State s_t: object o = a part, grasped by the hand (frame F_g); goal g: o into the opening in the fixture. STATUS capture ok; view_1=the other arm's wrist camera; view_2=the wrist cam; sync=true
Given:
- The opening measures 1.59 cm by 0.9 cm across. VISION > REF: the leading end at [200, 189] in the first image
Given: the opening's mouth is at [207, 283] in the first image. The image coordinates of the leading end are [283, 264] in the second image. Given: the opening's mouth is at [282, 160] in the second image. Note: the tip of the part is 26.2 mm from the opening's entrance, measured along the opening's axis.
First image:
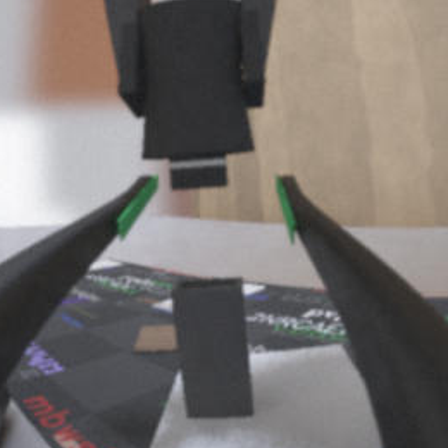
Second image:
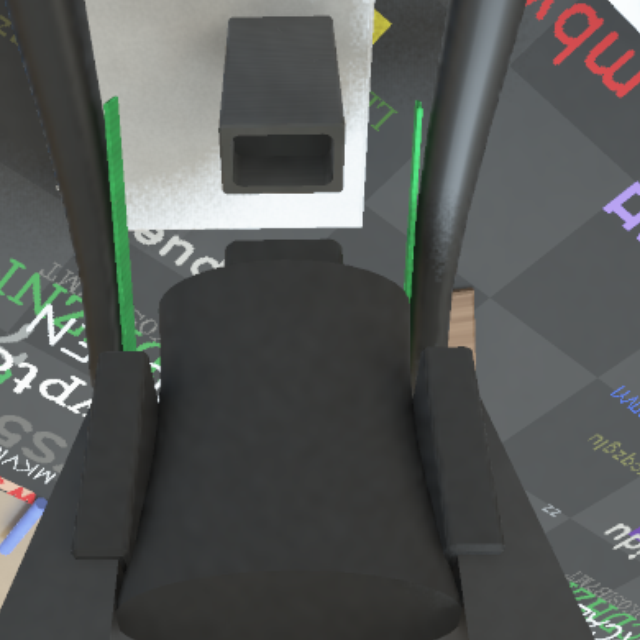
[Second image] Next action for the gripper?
It's lined up and straight, so push it straight in.
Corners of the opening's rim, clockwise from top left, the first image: [181, 280], [237, 277], [236, 285], [176, 288]
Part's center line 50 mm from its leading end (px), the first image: [190, 17]
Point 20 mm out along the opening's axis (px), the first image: [201, 211]
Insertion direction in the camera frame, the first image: [0.08, 0.99, -0.13]
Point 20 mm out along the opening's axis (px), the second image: [283, 236]
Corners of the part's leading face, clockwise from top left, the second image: [227, 240], [339, 238], [337, 287], [230, 288]
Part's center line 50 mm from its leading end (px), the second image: [288, 588]
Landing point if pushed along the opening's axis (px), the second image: [282, 162]
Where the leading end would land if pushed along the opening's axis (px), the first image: [208, 283]

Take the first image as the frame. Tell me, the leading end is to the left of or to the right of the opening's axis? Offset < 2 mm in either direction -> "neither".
neither
